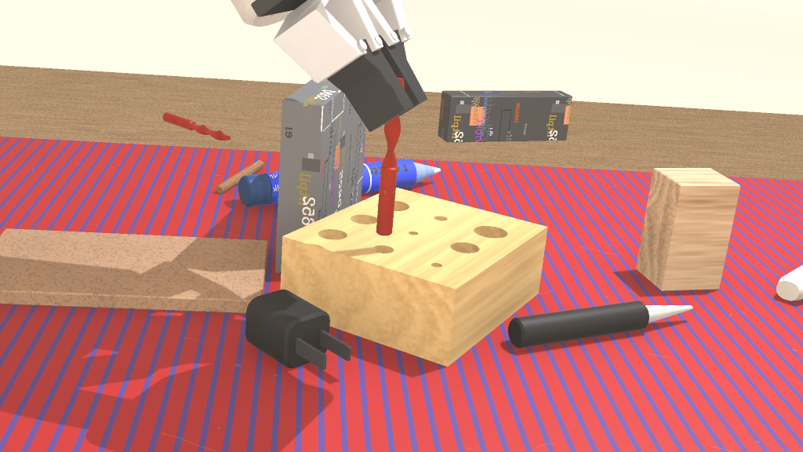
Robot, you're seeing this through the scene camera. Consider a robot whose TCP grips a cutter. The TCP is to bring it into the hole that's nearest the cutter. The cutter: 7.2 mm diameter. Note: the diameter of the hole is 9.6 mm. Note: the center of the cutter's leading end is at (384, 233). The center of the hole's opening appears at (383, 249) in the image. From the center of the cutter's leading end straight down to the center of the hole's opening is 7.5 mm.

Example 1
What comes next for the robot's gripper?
It's lined up and straight, so guide it straight in.
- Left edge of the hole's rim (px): (372, 248)
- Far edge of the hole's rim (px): (383, 245)
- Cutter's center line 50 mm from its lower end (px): (392, 123)
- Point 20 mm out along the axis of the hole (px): (386, 207)
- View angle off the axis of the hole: 68°
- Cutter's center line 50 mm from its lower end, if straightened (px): (392, 123)
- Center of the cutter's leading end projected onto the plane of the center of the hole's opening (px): (382, 249)
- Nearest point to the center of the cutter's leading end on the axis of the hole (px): (384, 233)
